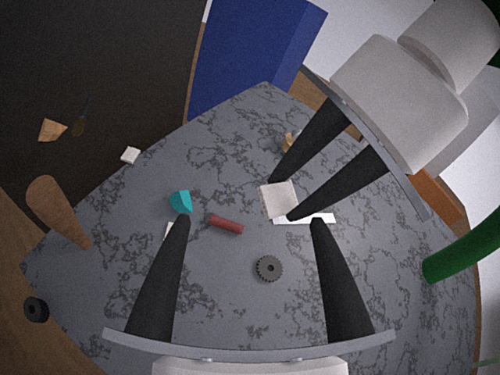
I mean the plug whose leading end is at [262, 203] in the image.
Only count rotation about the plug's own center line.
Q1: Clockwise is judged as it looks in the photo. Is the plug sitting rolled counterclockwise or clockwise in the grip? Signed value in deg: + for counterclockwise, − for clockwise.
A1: -18
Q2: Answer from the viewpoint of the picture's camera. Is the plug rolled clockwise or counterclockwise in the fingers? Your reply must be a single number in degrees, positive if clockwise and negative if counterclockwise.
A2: +18
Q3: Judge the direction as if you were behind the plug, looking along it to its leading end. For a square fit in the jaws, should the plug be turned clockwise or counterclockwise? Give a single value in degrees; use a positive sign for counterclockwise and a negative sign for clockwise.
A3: -18
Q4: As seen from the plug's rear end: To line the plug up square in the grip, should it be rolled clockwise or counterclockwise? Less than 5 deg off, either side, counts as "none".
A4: clockwise
